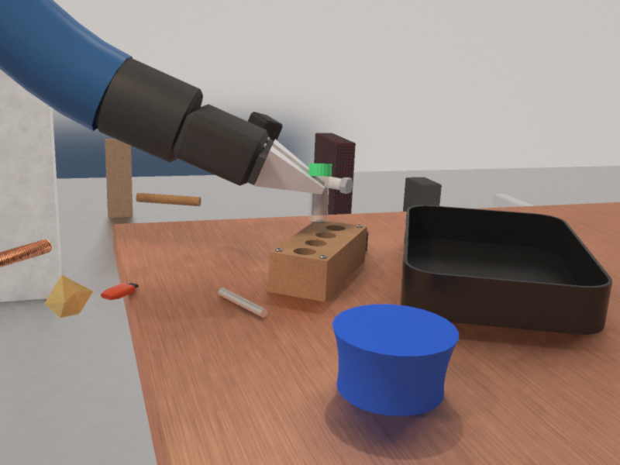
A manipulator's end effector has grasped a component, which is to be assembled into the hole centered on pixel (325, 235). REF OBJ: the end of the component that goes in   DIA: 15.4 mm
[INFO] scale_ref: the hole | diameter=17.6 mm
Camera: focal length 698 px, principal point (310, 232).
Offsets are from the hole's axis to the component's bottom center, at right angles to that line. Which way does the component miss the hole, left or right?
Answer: left
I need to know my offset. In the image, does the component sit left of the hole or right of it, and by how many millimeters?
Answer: Left of it, 7 mm
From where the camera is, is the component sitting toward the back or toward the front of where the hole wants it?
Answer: back
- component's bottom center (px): (318, 222)
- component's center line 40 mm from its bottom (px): (320, 175)
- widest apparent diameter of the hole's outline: 21 px
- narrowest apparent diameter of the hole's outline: 6 px
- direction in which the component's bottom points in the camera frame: [-0.04, 1.00, 0.09]
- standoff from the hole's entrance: 8 mm
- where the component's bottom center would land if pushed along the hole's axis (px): (317, 230)
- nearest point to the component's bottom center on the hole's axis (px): (326, 226)
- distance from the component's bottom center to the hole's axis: 14 mm
